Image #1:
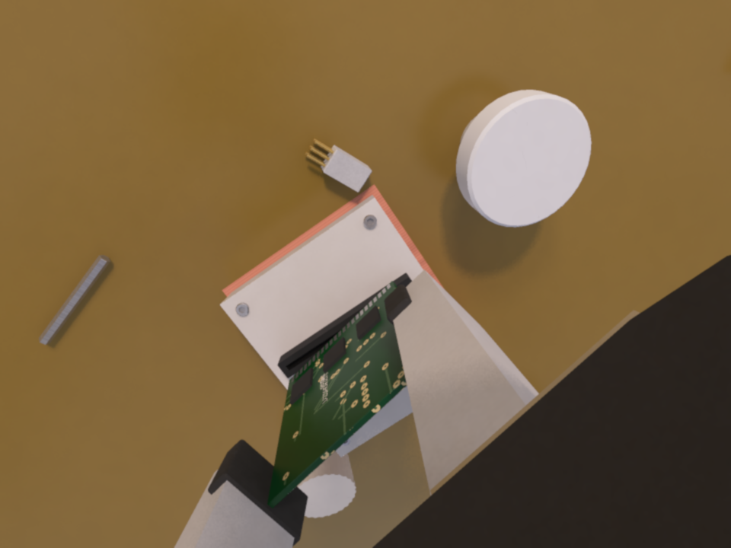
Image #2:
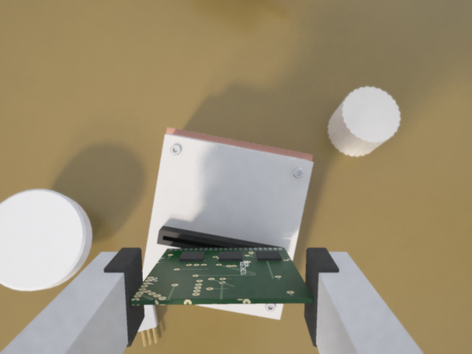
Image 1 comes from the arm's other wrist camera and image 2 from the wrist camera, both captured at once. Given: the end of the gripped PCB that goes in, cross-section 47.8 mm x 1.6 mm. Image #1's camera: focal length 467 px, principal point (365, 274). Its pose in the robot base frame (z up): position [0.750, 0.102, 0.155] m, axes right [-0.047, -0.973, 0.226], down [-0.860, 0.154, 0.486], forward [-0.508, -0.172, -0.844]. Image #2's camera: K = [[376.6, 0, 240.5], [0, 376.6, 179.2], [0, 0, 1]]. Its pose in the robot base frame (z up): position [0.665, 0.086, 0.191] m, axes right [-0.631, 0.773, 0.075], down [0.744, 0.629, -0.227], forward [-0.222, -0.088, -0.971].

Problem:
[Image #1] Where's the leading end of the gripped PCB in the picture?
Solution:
(341, 332)
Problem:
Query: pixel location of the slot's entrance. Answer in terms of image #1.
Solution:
(347, 328)
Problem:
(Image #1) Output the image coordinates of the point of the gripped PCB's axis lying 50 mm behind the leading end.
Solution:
(345, 420)
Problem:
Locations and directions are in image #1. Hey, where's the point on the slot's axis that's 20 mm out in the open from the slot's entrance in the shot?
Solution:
(346, 352)
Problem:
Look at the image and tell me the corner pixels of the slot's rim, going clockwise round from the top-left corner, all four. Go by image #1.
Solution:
(286, 366), (406, 285), (409, 290), (289, 370)
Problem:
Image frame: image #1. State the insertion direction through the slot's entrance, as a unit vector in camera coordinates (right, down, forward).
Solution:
[-0.03, -0.22, 0.98]
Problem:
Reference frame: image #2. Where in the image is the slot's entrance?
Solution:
(220, 248)
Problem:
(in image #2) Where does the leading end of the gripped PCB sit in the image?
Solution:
(226, 249)
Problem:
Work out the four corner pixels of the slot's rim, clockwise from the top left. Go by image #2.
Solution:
(163, 235), (278, 256), (277, 260), (162, 240)
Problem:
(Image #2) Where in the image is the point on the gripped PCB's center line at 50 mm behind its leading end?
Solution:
(223, 293)
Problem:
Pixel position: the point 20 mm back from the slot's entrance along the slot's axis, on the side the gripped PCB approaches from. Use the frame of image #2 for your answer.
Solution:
(218, 265)
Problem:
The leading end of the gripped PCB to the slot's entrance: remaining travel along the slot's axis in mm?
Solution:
0.5 mm
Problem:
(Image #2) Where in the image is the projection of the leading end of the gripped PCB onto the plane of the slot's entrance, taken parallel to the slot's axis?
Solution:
(226, 249)
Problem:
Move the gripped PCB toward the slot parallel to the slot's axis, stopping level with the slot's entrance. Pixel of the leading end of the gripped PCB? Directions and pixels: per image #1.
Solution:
(341, 332)
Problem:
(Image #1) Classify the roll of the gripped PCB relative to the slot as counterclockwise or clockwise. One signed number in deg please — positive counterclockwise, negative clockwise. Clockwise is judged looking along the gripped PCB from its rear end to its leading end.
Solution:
10.7
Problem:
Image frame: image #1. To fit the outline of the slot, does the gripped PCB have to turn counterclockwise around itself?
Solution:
No
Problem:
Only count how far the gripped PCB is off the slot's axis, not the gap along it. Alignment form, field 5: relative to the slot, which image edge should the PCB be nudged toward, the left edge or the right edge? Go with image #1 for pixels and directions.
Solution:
Right edge
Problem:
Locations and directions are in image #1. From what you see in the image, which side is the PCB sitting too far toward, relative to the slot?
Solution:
The left
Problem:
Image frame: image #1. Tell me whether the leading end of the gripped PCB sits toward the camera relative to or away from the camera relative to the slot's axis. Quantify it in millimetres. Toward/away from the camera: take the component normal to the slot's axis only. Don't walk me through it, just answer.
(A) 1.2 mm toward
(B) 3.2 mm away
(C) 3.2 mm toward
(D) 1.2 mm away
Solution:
D
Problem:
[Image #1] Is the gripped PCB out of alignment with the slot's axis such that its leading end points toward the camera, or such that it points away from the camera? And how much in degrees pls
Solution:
Toward, 3.1 deg
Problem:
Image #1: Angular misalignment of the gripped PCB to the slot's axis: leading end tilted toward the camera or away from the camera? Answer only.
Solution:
Toward
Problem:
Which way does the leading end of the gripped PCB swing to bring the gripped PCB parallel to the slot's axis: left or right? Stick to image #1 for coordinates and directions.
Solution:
Right
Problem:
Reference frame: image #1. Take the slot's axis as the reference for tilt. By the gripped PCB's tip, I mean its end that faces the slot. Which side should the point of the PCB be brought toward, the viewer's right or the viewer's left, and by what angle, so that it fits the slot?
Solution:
The viewer's right, 2.3°
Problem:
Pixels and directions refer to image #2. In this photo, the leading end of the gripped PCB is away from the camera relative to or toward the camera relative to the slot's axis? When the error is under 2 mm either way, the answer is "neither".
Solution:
neither
